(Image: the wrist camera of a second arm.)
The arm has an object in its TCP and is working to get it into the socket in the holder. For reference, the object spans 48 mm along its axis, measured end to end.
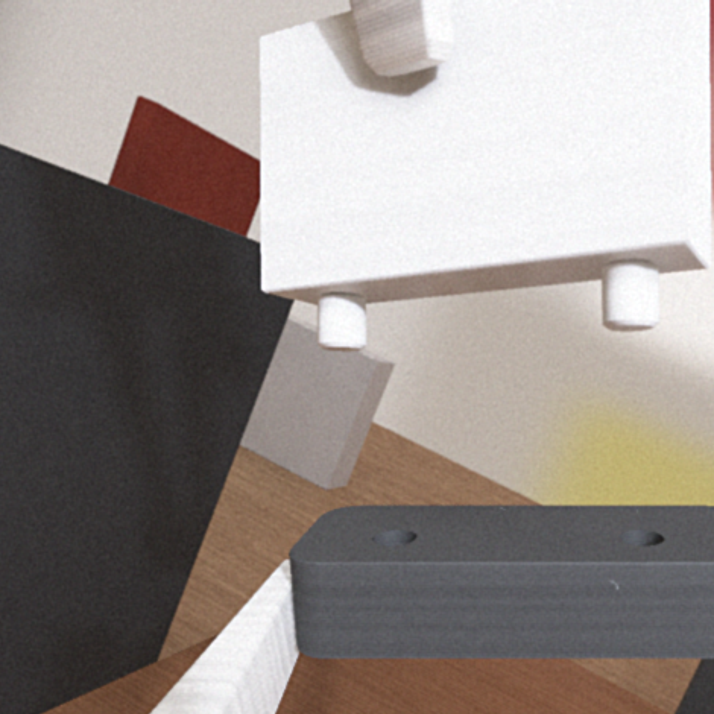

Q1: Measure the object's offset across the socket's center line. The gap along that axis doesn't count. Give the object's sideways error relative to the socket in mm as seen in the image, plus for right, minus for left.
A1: -7.0 mm
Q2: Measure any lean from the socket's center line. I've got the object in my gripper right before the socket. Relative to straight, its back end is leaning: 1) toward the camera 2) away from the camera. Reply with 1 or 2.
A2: 2
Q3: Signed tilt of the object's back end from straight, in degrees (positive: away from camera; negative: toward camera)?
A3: +13°
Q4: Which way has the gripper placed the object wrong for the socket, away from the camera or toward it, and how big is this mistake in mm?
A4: Toward the camera, 23.2 mm.
